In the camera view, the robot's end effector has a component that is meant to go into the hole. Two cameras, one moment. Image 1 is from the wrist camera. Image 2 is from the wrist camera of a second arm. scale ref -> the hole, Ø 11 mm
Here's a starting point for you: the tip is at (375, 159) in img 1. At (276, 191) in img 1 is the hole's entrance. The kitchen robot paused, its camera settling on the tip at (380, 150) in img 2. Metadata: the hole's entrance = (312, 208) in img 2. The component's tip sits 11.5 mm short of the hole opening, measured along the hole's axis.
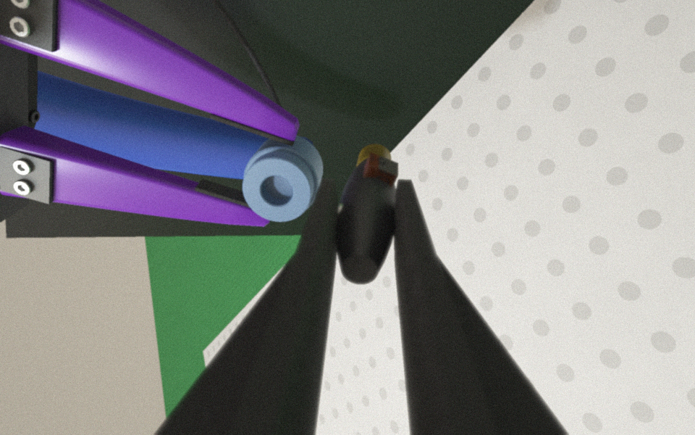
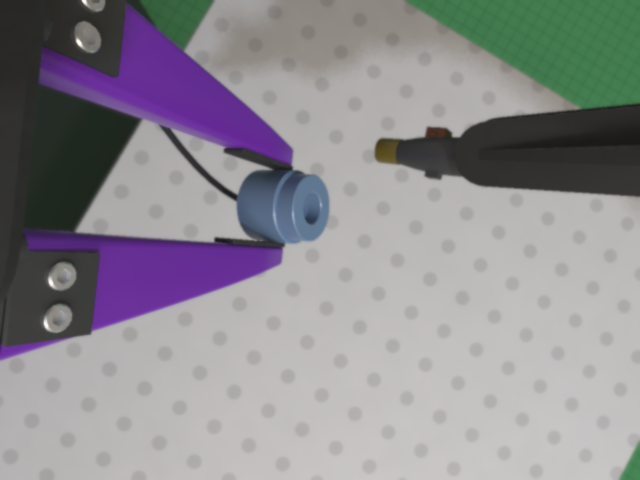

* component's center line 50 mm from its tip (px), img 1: (359, 267)
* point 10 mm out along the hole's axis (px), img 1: (270, 203)
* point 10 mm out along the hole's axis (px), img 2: (337, 209)
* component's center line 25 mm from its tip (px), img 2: (442, 155)
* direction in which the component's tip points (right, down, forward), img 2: [-0.81, -0.19, 0.56]
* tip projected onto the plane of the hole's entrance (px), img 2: (353, 150)
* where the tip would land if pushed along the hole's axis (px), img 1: (374, 147)

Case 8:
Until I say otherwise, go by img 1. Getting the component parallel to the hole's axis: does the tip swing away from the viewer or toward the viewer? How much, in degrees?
away, 6°

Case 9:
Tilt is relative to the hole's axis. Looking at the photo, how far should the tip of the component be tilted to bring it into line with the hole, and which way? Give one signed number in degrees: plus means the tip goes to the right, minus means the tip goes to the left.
-2°

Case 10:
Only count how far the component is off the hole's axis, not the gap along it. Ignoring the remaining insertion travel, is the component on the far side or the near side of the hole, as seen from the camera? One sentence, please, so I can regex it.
It is on the near side.

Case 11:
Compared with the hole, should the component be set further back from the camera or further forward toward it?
Further back
